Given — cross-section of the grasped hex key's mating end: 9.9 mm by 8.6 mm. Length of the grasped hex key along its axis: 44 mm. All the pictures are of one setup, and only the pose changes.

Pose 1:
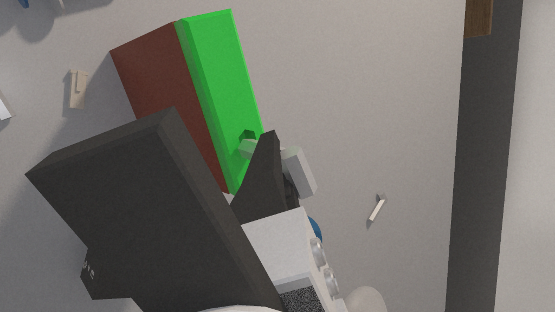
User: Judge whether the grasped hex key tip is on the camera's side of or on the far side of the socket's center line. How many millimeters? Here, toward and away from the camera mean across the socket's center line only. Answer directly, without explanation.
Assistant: Camera's side, 0.4 mm

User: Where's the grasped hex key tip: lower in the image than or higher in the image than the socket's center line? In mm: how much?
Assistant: Lower, 4.1 mm

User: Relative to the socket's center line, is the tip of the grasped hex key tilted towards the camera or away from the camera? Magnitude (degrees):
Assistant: 0 degrees

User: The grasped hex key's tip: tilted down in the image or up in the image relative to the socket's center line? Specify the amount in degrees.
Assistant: 0 degrees

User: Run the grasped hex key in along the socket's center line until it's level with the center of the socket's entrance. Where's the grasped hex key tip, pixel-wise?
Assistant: (244, 147)

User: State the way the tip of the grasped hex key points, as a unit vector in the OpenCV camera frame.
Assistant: [-0.53, -0.17, 0.83]

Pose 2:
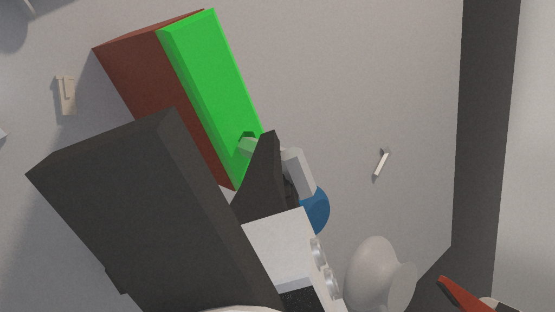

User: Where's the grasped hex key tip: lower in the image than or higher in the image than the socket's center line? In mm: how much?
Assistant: Lower, 2.7 mm

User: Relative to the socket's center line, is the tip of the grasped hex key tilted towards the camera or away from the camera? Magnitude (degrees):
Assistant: Away, 2 degrees

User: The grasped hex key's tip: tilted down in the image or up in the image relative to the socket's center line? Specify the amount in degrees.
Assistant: Down, 2 degrees

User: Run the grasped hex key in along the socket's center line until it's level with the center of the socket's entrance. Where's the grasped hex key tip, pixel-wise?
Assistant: (245, 145)

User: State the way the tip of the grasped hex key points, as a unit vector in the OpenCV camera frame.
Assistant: [-0.54, -0.20, 0.82]

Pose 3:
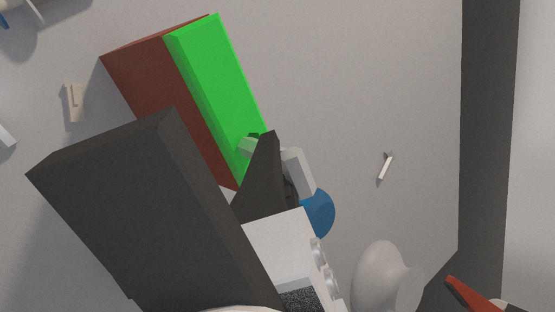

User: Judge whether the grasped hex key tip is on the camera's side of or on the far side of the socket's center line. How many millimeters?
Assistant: Camera's side, 3.4 mm

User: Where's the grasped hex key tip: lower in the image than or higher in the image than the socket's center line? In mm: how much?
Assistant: Lower, 3.0 mm

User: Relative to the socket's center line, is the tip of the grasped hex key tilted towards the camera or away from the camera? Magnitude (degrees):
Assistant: Away, 1 degree

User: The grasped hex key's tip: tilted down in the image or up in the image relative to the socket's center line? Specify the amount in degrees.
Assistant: Down, 1 degree

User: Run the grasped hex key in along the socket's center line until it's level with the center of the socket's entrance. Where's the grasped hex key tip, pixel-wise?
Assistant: (245, 145)

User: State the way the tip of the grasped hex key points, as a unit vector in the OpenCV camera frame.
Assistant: [-0.54, -0.20, 0.82]

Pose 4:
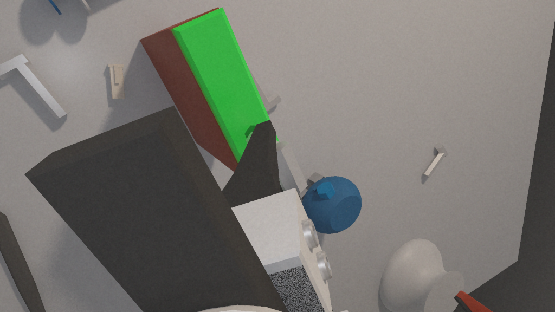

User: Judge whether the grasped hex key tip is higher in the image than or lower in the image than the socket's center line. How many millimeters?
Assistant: Lower, 1.2 mm

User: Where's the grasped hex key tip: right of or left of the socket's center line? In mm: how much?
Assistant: Left, 1.5 mm

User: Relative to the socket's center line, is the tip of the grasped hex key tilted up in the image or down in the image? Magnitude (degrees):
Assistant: Down, 6 degrees

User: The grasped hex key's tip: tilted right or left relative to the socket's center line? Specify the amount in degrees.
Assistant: Right, 2 degrees

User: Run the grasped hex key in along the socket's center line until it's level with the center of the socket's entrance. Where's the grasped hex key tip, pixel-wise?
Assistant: (251, 136)

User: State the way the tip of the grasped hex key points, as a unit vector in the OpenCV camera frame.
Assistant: [-0.31, -0.22, 0.92]

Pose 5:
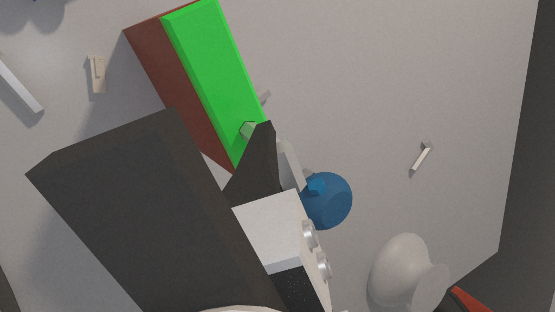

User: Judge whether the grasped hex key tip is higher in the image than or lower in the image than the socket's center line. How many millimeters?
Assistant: 0.0 mm

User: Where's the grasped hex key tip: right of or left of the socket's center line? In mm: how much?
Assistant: 0.0 mm

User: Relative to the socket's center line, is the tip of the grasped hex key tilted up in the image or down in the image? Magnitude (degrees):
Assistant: 0 degrees

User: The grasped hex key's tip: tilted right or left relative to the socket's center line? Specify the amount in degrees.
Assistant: 0 degrees

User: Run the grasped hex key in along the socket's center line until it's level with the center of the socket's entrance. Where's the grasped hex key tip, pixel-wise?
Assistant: (248, 130)

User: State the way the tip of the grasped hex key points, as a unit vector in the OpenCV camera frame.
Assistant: [-0.40, -0.33, 0.86]

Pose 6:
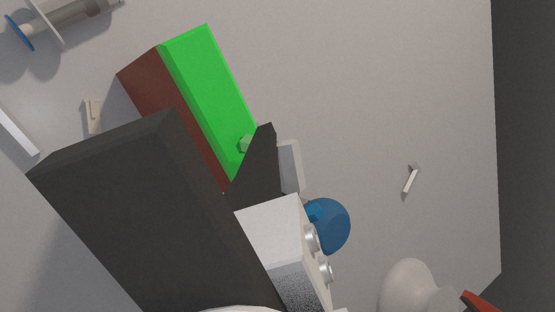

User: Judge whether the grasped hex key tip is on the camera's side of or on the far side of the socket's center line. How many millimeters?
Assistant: Camera's side, 1.6 mm

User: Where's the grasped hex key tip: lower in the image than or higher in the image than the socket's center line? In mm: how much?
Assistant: Higher, 1.5 mm

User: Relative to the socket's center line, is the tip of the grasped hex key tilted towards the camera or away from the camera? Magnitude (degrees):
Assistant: Away, 1 degree

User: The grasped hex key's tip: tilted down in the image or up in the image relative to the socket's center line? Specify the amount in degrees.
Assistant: Down, 1 degree

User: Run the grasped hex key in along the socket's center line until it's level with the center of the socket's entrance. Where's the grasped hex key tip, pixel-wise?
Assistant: (243, 141)

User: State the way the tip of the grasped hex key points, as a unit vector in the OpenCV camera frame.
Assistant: [-0.45, -0.15, 0.88]

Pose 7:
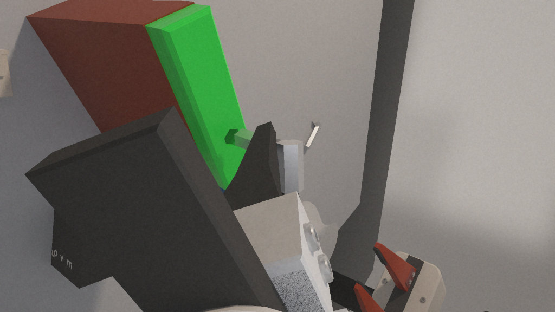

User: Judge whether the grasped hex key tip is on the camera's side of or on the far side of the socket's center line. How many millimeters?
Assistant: Camera's side, 1.1 mm

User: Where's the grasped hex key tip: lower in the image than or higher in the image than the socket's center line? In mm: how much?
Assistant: Higher, 1.7 mm

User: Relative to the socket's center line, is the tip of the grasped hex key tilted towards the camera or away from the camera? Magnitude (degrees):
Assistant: Away, 18 degrees

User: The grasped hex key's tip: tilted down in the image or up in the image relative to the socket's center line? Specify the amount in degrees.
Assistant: Down, 2 degrees

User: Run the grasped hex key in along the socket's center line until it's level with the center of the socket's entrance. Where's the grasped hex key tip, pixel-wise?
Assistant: (232, 133)

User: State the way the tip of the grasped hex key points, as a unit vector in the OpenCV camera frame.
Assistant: [-0.54, -0.20, 0.82]

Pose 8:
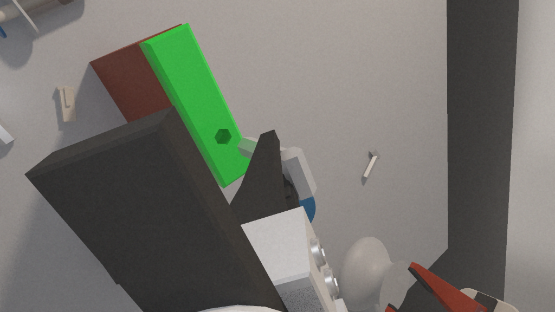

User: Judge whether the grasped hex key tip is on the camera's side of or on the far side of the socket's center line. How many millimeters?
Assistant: 0.0 mm

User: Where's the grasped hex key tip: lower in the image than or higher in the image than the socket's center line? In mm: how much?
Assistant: 0.0 mm

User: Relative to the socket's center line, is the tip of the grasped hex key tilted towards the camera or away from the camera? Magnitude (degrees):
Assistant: 0 degrees

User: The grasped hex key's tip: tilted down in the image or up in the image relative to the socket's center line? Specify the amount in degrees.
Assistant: 0 degrees

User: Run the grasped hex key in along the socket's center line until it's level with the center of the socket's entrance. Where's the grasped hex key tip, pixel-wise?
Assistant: (223, 137)

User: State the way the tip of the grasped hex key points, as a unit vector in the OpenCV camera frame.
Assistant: [-0.54, -0.20, 0.82]
